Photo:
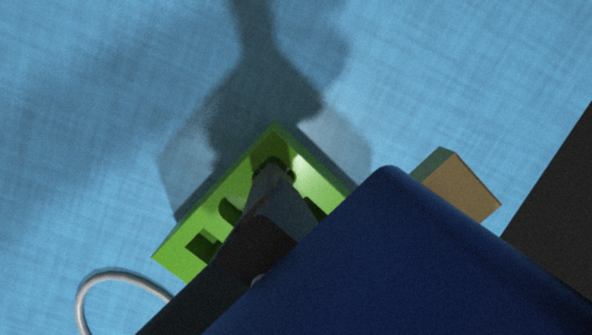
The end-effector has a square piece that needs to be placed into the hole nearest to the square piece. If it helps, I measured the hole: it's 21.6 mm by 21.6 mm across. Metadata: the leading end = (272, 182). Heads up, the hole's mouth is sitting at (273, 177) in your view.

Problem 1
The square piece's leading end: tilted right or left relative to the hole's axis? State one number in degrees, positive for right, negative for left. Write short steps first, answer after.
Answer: Leading end at (272, 182)
20 mm back along its center line: (271, 193)
If it were straight, that would be at (271, 193)
The difference has a component of 0.0 px right
At about 1.9 px/mm, that's 0.0 / 1.9 = 0.0 mm
Its rear end leans asin(0.0 / 20) = 0° that way
So: 0
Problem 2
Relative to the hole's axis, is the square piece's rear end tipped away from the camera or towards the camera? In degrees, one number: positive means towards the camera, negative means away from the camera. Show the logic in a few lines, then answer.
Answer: If it were straight, the square piece would be seen about 18° from end-on
It's seen about 18° from end-on
Its rear end leans 18 - 18 = 0°
So: 0
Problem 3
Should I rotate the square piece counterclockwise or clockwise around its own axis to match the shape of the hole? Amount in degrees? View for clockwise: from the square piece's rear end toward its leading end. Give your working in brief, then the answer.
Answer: Across its leading end, its midline runs from (260, 171) to (284, 192)
Matched to the hole, that would run from (260, 171) to (284, 192)
So it's rolled about 0°
So: 0°
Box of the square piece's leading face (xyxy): [250, 160, 295, 203]
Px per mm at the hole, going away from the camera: 1.6
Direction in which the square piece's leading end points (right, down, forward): [-0.04, -0.27, 0.96]
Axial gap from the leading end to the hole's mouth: 5.4 mm
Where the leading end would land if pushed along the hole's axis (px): (273, 179)
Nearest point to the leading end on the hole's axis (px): (273, 180)
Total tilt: 0°
